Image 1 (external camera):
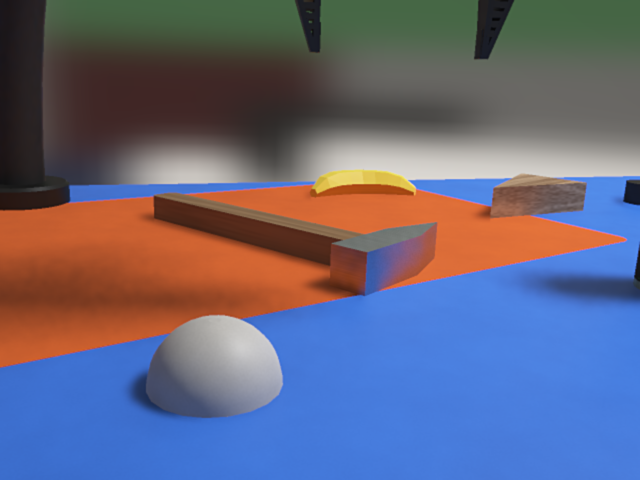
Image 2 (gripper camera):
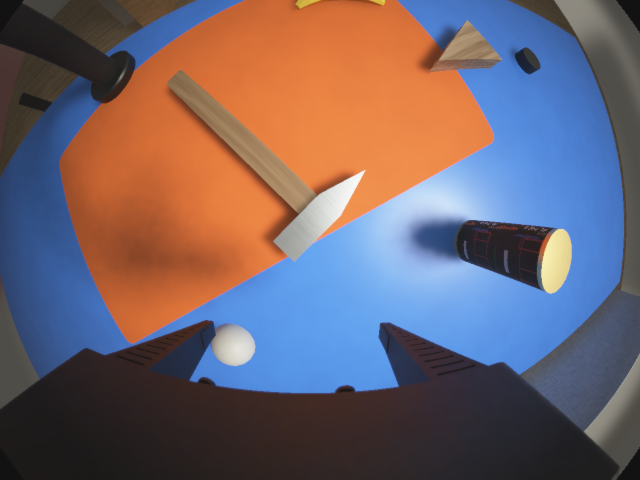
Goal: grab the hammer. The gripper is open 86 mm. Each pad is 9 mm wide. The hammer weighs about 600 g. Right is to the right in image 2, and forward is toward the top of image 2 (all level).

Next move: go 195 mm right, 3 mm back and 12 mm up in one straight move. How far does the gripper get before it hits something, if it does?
All the way
